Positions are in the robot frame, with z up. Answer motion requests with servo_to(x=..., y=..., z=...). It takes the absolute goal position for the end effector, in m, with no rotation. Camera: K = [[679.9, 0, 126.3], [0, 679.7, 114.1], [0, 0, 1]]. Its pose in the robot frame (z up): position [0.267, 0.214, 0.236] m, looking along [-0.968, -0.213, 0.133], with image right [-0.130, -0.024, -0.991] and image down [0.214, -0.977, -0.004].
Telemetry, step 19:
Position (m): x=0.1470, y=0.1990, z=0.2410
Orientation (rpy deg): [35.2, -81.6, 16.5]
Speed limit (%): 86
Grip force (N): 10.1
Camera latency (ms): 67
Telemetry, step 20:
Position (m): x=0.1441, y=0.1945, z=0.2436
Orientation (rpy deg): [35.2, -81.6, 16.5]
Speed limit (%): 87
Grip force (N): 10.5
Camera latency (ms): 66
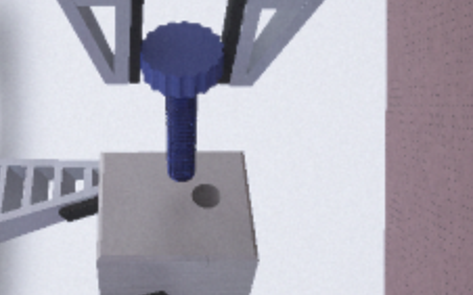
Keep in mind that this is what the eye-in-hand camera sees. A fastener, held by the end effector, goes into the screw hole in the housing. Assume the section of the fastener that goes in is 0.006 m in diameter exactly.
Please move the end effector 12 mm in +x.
servo_to(x=0.1561, y=0.1945, z=0.2436)
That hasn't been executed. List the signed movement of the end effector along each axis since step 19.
x=-0.0029, y=-0.0045, z=0.0026
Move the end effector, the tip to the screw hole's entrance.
servo_to(x=0.1410, y=0.1883, z=0.2385)
